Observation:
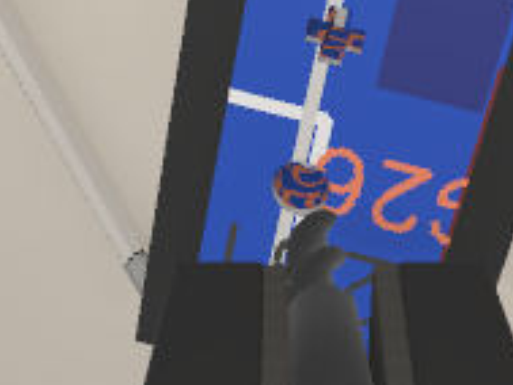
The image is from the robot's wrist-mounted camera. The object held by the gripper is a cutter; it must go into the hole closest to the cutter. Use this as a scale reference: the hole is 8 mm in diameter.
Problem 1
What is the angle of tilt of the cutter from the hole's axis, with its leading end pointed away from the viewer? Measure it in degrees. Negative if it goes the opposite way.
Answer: 14
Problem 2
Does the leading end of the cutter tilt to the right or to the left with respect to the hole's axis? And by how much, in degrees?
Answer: 5° left
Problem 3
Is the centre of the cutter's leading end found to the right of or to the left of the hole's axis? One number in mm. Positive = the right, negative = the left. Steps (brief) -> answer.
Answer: Leading end at (312, 228), hole at (300, 189)
Gap along the axis ≈ 9.2 mm
Pushed straight in, it lands at (321, 200)
Its miss has a component of 24.1 px to the right
Scale that way ≈ 7.19 px/mm
Offset = 24.1 / 7.19 = 3.4 mm
So: 3.4
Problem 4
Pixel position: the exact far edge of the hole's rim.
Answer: (291, 214)
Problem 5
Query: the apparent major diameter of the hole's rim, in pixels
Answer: 57
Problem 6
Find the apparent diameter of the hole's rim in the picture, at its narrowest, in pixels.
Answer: 52
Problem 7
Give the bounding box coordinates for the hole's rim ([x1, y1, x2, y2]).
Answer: [271, 162, 328, 215]
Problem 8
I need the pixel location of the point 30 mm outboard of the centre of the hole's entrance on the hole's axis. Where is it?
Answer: (262, 290)
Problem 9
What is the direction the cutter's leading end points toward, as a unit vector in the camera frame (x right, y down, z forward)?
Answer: [0.00, -0.35, 0.94]
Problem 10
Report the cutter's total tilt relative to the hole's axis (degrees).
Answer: 15
